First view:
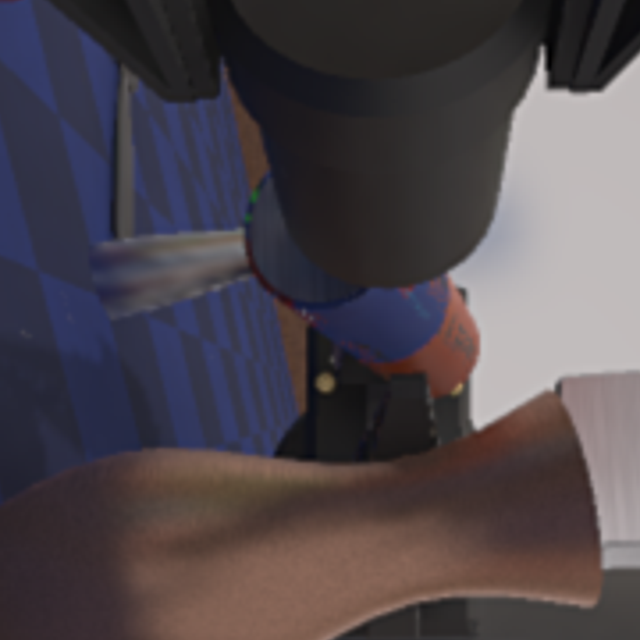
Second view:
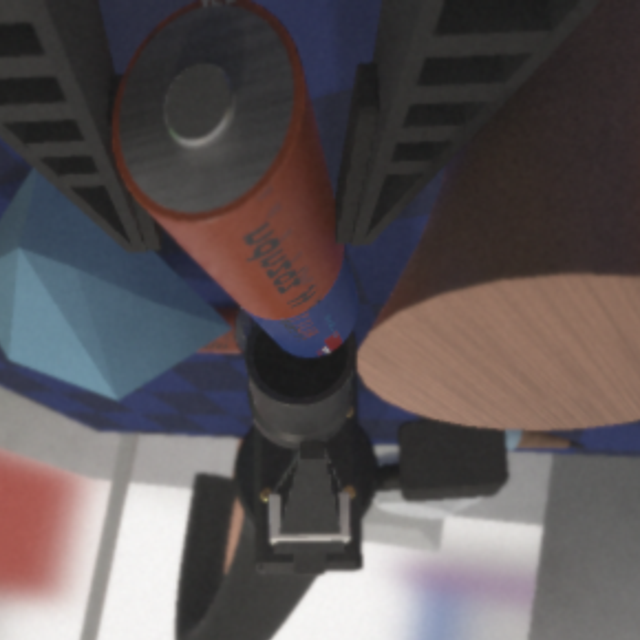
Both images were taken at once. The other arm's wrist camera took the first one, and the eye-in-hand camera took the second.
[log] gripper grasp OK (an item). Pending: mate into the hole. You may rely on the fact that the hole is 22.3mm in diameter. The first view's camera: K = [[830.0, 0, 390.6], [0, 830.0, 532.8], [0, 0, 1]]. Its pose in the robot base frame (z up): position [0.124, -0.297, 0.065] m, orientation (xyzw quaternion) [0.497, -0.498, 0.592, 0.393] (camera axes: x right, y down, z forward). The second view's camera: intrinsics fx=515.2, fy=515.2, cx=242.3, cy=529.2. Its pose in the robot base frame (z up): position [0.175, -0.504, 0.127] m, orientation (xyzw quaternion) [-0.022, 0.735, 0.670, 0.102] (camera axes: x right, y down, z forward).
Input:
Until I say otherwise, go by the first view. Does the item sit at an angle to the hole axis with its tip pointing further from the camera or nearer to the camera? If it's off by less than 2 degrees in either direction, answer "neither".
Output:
nearer
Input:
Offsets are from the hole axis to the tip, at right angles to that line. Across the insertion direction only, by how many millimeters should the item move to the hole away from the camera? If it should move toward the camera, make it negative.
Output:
+2.0 mm
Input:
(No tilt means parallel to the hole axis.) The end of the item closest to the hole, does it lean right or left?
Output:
It leans left.
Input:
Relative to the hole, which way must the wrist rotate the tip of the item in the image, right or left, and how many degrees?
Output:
Right, 14 degrees
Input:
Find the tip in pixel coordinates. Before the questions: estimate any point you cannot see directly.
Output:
(320,225)
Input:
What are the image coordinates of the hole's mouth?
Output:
(388,188)
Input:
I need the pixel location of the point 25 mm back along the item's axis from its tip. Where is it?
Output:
(373,284)
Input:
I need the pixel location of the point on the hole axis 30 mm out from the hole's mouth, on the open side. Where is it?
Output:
(393,304)
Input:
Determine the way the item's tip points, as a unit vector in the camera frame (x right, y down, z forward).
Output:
[-0.24, 0.00, -0.97]
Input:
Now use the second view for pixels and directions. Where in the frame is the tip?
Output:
(312,310)
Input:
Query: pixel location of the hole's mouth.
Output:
(300,352)
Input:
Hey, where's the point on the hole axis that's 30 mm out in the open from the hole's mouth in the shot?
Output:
(301,276)
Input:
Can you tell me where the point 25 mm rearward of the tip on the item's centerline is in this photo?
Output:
(290,271)
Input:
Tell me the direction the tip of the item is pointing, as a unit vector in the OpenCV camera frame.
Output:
[0.29, -0.12, 0.95]
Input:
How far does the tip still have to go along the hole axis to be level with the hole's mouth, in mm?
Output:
2.9 mm
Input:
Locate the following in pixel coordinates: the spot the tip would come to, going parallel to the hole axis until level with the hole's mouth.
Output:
(311,317)
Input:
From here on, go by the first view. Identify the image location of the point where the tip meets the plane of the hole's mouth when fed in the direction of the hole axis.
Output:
(318,211)
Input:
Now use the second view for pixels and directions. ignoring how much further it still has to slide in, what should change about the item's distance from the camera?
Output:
make it closer
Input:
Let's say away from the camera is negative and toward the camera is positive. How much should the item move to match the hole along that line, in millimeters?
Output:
+8.6 mm
